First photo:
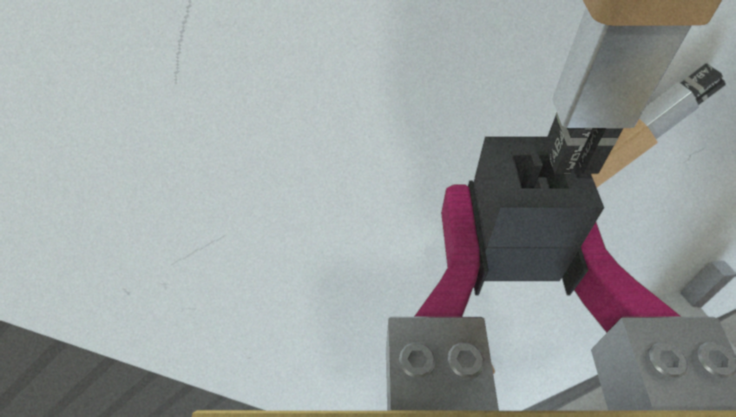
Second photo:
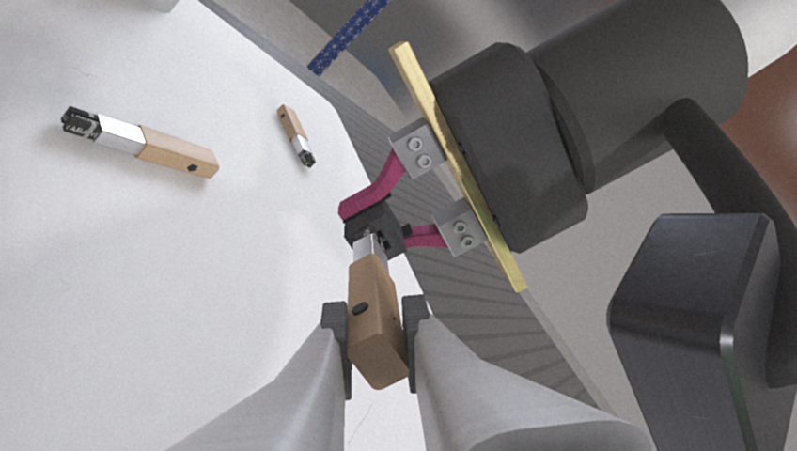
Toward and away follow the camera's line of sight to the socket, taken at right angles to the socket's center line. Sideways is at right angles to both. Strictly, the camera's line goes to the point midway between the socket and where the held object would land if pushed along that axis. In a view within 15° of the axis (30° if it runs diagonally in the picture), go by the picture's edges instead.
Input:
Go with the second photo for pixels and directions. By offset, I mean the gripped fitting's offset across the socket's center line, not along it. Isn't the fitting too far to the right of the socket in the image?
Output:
No

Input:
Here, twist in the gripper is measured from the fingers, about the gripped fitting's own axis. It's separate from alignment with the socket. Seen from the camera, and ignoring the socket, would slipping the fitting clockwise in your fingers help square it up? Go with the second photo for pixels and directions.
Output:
Yes

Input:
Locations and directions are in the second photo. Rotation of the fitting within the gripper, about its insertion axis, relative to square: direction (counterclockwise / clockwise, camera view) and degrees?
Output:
counterclockwise, 26°

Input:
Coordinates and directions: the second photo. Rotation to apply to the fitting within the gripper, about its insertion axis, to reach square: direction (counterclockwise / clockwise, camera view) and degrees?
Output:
clockwise, 26°

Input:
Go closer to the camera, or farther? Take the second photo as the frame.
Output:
Farther.

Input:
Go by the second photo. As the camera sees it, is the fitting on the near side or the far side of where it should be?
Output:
the near side
